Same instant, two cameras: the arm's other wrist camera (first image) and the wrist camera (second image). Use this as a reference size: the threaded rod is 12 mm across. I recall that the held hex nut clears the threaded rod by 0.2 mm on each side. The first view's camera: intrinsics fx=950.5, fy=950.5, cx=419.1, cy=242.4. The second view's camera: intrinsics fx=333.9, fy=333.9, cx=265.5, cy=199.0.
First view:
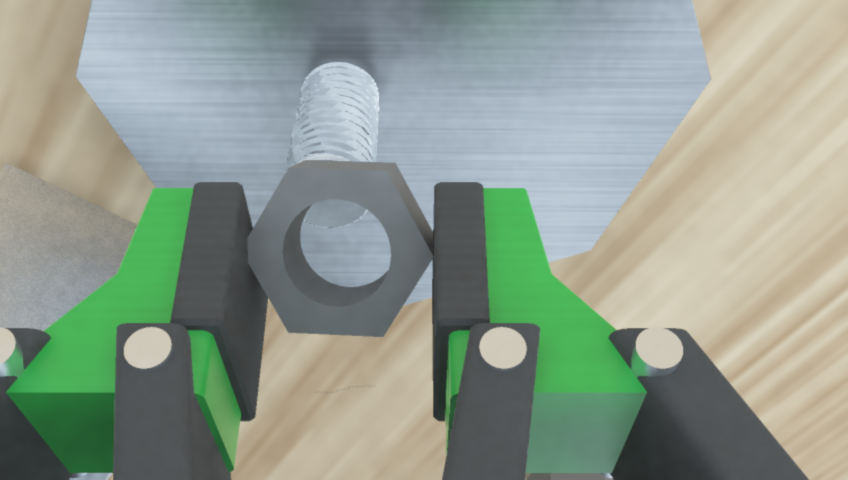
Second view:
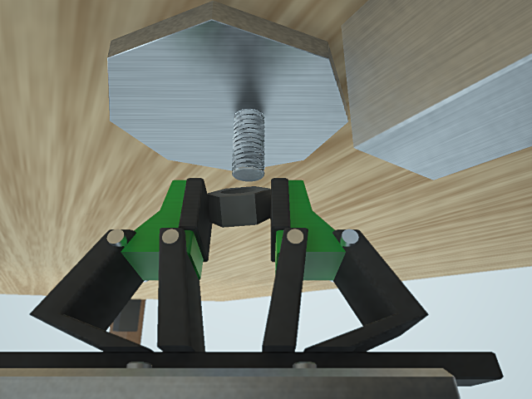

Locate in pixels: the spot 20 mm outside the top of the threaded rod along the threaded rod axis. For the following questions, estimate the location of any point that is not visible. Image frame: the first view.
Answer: (314, 301)
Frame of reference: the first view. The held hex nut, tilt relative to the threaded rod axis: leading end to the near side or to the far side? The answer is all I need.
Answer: Far side
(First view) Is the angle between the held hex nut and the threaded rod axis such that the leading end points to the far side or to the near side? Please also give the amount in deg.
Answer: 29° to the far side
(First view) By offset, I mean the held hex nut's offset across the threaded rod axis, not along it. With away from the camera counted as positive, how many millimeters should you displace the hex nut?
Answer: -1 mm
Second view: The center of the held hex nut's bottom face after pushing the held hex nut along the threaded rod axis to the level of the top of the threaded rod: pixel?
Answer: (239, 173)
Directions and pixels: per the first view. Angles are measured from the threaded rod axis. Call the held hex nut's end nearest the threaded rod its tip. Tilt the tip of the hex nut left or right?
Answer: Left
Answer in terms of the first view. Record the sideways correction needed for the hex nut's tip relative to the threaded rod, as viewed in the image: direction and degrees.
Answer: Left, 8°
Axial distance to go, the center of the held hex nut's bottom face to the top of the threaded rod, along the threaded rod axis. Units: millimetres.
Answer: 7 mm
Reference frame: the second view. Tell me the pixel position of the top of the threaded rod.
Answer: (248, 175)
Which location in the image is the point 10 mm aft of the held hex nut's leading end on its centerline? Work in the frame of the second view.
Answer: (241, 219)
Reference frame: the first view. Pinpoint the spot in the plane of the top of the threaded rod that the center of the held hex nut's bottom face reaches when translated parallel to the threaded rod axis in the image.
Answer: (352, 206)
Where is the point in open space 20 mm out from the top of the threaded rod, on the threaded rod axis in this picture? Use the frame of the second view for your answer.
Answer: (247, 230)
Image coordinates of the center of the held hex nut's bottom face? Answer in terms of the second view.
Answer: (238, 190)
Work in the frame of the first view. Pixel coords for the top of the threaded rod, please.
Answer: (328, 194)
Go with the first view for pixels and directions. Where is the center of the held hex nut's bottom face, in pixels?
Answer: (349, 238)
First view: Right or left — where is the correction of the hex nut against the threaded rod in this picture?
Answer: Left
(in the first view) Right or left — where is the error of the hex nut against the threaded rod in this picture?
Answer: Right
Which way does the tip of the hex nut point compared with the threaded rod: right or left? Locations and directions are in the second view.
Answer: Left
